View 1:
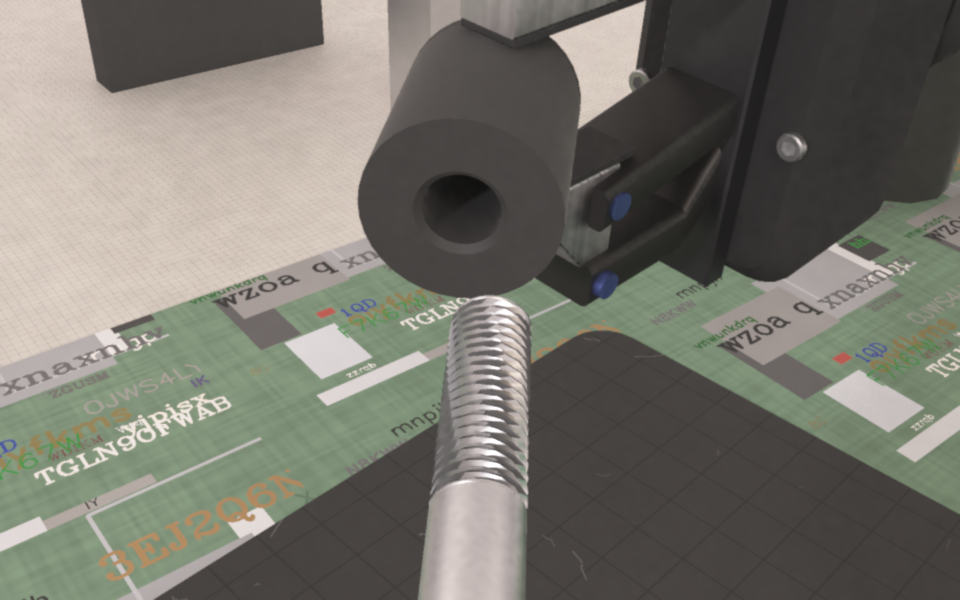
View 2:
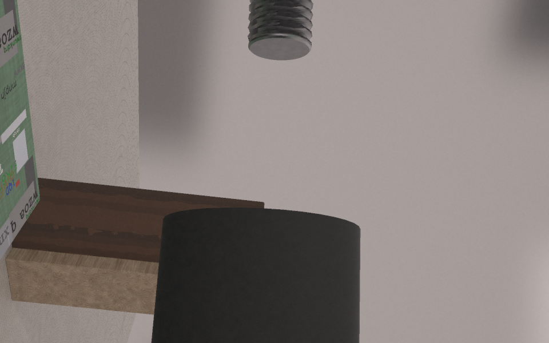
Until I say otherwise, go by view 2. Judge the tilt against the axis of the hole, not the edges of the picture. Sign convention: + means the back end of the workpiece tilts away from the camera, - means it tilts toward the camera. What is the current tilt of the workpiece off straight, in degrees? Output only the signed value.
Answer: -5

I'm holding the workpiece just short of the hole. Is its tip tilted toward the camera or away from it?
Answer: Away from the camera.

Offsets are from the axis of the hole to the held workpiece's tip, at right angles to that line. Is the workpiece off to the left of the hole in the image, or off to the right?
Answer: It's off to the right.

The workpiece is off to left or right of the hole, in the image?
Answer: Right

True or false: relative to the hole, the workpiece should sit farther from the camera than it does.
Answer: True
